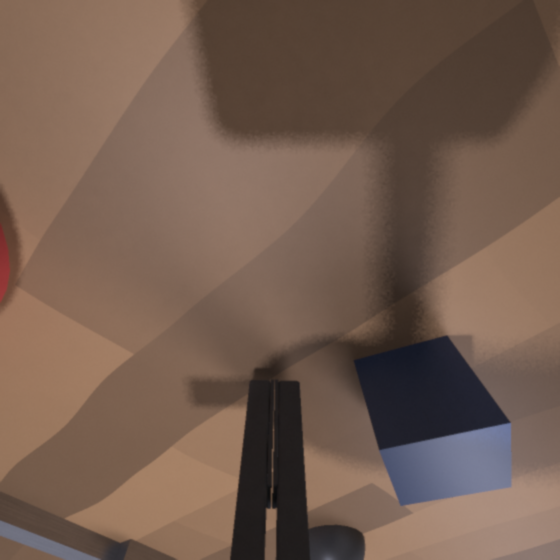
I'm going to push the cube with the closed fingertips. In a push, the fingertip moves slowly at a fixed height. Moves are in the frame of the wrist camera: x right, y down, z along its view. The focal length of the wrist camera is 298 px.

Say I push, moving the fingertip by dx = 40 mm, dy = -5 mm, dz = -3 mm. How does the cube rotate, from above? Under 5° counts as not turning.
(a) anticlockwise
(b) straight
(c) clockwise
c
